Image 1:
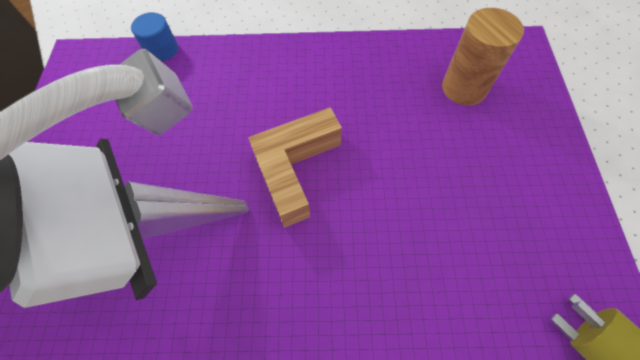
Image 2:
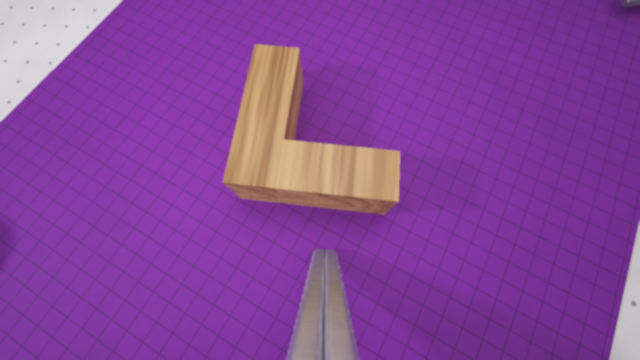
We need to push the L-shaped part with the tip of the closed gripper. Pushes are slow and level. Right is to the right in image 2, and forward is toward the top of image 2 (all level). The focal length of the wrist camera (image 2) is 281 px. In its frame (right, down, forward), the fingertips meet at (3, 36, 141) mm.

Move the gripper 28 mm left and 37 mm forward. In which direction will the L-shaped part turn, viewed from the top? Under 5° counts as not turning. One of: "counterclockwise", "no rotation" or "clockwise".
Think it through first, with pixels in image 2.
The push goes from (325, 252) to (272, 182).
In image 2, it goes mostly up.
The center of mass is at (296, 146). Projected to the push's height, it's at (298, 154).
The push's line passes left of the center of mass.
Pushing up, left of the center of mass, turns it clockwise.
Answer: clockwise
